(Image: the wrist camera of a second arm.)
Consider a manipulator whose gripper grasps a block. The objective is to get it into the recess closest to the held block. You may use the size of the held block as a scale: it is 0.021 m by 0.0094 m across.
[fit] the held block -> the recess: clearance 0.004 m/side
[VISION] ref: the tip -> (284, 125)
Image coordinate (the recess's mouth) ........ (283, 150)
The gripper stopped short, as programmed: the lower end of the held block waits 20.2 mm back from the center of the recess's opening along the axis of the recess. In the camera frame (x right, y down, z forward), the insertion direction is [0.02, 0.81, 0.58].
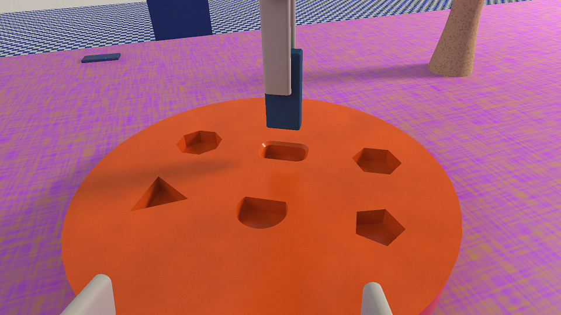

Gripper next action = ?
It's lined up and straight, so guide it straight in.
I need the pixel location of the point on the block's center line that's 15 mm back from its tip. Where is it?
(283, 104)
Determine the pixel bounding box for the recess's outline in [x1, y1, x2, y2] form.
[259, 141, 306, 160]
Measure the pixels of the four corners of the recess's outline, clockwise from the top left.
(265, 141), (306, 145), (302, 160), (259, 155)
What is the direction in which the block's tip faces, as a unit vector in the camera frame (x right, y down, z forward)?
[0.02, 0.81, 0.58]
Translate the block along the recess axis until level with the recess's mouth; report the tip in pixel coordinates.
(284, 152)
